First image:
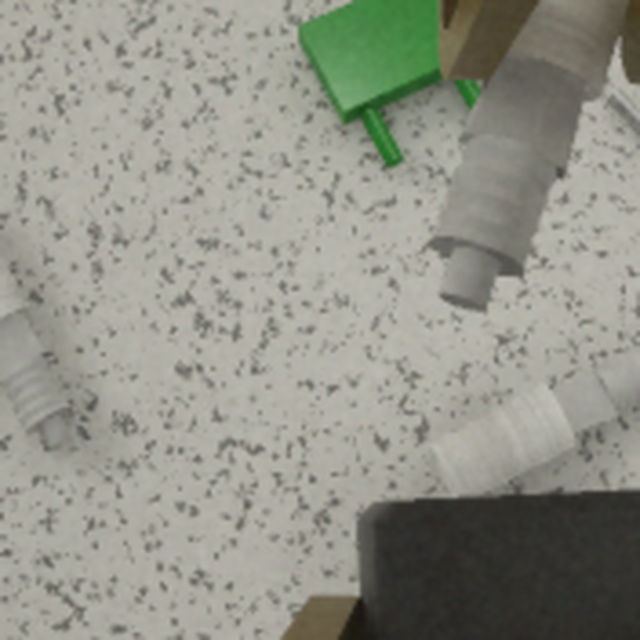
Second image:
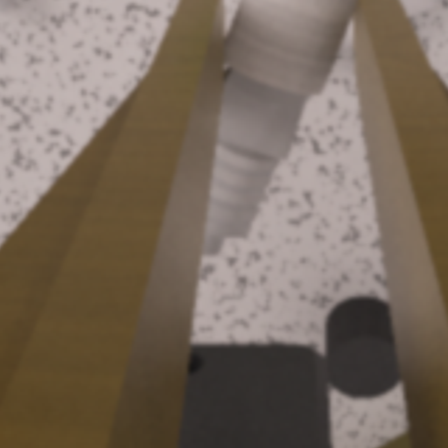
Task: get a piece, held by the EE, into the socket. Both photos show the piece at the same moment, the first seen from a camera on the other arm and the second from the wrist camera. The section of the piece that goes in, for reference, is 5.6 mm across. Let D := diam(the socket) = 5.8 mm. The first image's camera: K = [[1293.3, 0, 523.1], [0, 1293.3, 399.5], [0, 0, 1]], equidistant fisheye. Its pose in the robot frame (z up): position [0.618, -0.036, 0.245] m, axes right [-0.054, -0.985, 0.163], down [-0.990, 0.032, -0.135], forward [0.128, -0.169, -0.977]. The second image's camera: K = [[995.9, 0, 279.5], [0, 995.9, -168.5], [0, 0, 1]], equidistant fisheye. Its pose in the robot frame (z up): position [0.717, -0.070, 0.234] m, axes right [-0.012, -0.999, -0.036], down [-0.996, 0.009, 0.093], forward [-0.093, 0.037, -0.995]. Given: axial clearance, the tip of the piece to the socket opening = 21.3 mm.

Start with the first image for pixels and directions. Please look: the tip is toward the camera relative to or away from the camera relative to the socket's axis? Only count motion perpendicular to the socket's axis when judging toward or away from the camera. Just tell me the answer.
Away
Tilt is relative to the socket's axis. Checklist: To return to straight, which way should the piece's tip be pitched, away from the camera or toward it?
The tip should be pitched 5° away from the camera.
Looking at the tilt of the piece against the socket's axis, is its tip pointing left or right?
Left
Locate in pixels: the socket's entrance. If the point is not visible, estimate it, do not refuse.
(437,499)
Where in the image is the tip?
(461,302)
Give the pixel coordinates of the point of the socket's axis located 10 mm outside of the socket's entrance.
(433,406)
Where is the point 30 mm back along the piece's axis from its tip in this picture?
(544,64)
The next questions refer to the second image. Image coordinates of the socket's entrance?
(184,363)
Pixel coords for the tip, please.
(201,245)
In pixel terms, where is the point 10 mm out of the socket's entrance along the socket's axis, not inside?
(180,311)
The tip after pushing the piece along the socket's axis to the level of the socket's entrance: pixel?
(208,360)
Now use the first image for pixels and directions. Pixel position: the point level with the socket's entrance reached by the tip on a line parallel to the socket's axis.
(470,498)
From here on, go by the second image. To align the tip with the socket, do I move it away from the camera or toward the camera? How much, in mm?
Toward, 0.3 mm
